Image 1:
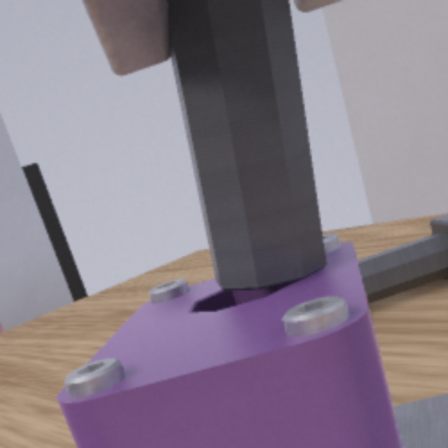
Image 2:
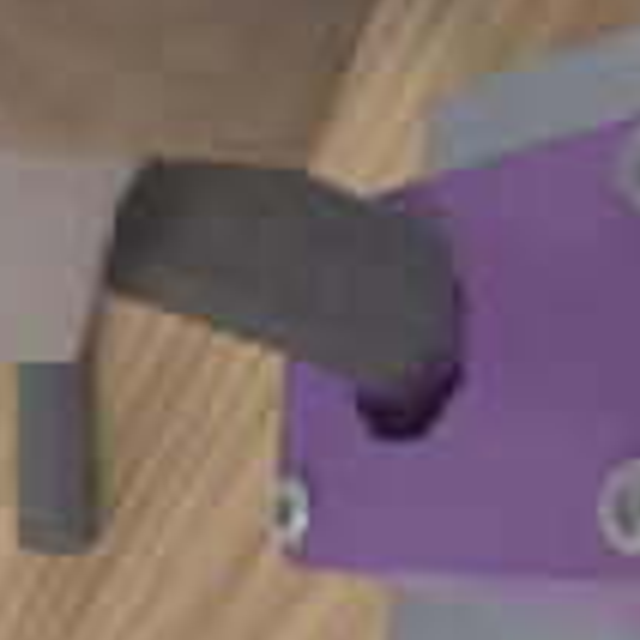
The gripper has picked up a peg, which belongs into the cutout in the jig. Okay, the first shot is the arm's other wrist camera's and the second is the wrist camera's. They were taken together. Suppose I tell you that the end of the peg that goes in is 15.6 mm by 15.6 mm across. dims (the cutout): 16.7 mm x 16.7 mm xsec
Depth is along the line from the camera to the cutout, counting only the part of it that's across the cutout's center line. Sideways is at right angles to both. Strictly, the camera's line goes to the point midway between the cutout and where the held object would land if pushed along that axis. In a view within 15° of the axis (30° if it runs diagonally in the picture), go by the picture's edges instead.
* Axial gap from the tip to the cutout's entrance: 1.1 mm
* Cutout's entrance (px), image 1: (245,291)
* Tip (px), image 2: (396,305)

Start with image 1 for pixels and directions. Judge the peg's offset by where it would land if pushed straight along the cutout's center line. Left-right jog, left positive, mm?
4.1 mm
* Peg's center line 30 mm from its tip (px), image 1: (231,52)
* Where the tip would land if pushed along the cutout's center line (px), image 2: (406,308)

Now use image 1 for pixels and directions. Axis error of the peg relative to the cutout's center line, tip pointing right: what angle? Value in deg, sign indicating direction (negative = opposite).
-6

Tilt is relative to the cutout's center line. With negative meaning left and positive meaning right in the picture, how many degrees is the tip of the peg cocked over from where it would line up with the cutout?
-6°
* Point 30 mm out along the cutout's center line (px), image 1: (181,78)
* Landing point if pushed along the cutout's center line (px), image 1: (272,282)

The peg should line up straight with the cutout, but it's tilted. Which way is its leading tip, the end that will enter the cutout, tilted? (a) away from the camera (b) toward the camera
a
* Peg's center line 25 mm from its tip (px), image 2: (159,207)
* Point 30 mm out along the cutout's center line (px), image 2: (107,275)
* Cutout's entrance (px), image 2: (405,350)
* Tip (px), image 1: (270,275)

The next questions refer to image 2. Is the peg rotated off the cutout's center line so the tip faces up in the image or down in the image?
Down

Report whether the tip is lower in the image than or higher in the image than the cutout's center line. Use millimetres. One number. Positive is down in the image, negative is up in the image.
-3.8

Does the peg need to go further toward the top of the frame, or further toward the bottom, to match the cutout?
Further toward the bottom
